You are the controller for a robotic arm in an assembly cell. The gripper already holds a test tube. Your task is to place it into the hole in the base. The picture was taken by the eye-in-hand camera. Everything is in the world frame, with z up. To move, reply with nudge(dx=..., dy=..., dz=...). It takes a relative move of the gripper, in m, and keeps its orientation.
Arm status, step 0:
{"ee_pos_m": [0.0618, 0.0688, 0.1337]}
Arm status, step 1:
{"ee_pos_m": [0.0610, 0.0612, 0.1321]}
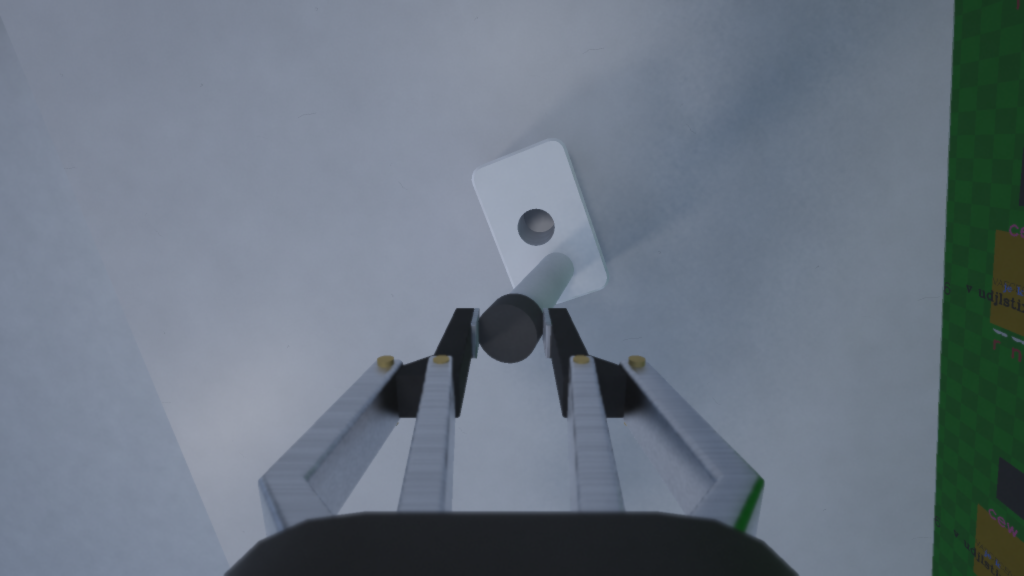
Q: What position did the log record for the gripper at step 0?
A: [0.0618, 0.0688, 0.1337]
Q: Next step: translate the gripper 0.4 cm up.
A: nudge(dx=0.0000, dy=0.0000, dz=0.0040)
